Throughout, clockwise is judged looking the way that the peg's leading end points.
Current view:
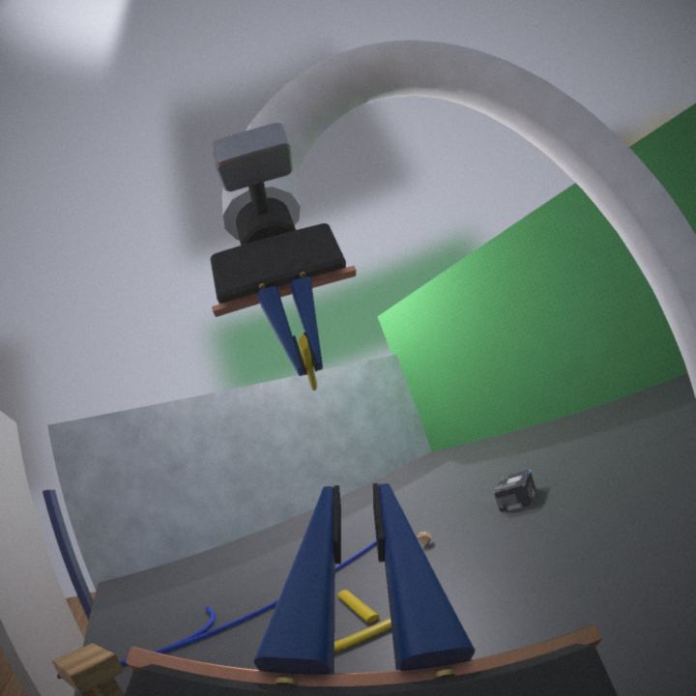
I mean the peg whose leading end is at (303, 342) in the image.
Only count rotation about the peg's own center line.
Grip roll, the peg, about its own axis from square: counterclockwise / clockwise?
Counterclockwise
